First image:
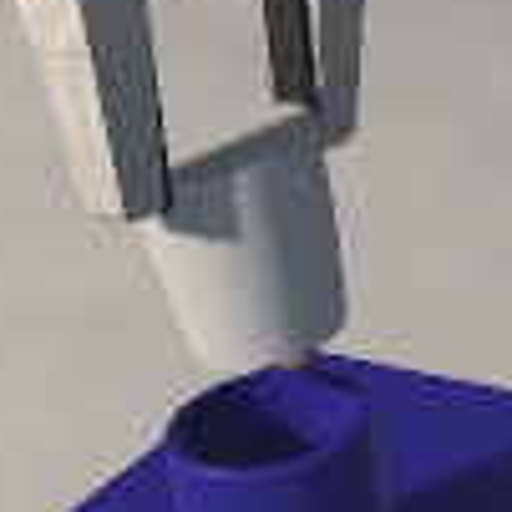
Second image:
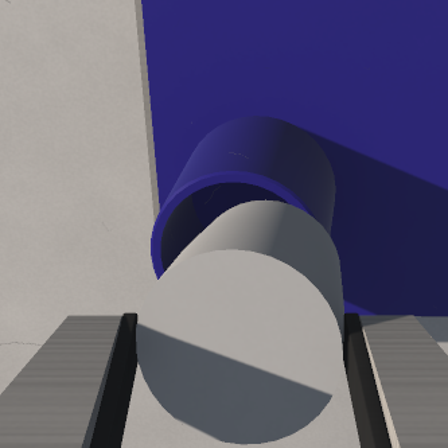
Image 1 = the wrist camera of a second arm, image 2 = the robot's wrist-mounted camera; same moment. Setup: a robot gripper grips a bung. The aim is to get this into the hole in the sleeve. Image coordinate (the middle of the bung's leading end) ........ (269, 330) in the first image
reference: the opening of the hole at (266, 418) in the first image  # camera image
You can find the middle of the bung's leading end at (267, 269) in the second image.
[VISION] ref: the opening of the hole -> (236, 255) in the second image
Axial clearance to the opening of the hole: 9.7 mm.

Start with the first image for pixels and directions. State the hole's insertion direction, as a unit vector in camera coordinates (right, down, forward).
[0.17, 0.87, 0.46]

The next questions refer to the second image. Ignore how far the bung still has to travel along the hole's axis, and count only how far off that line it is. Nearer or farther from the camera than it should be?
nearer

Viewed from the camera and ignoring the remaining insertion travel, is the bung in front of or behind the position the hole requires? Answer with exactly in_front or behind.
in_front

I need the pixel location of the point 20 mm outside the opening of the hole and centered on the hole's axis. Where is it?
(216, 314)

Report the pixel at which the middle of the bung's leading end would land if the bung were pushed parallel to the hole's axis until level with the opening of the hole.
(274, 243)

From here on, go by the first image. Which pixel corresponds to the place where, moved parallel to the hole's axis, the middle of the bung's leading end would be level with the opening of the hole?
(281, 393)

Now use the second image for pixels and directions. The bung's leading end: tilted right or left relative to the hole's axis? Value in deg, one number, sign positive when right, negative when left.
2

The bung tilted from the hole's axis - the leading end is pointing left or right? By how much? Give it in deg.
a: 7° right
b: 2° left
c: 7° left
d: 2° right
d

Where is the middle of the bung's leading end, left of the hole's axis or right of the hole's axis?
Right

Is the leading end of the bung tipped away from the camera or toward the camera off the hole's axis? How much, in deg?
Away, 4°

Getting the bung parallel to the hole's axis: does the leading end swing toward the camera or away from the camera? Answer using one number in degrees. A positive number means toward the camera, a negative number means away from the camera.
4

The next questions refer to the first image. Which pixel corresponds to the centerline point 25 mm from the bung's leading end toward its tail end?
(222, 156)

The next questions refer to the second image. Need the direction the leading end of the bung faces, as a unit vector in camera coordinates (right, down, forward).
[0.16, -0.22, 0.96]

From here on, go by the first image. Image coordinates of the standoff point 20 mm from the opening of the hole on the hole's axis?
(239, 283)
